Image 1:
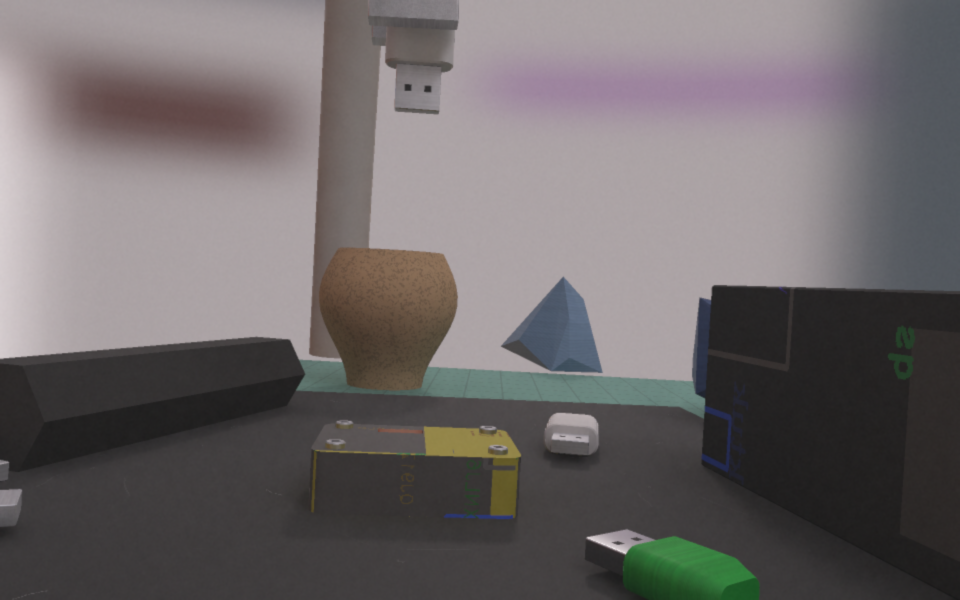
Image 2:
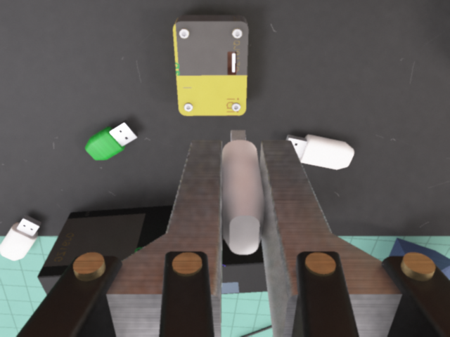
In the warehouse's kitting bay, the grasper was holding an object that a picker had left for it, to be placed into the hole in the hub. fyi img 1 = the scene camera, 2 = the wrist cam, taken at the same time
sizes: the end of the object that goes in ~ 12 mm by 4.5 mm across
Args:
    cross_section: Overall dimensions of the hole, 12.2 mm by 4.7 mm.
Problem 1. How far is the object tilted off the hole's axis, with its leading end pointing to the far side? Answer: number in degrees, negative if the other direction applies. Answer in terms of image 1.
0

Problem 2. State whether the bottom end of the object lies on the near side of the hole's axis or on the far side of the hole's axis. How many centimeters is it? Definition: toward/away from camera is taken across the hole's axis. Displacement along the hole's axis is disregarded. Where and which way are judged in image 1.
0.0 cm

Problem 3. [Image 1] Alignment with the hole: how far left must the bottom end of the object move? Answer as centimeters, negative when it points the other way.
0.0
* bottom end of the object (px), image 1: [416, 111]
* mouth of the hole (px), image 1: [400, 431]
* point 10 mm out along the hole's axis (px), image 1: [402, 394]
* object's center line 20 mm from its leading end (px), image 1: [420, 36]
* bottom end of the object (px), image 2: [237, 146]
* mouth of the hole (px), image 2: [232, 63]
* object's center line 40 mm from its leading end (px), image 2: [243, 228]
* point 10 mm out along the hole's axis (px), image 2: [232, 69]
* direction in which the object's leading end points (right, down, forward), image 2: [-0.01, -0.55, 0.84]
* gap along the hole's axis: 8.6 cm
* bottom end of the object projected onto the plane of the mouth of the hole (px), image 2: [232, 63]
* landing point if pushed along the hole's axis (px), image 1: [400, 431]
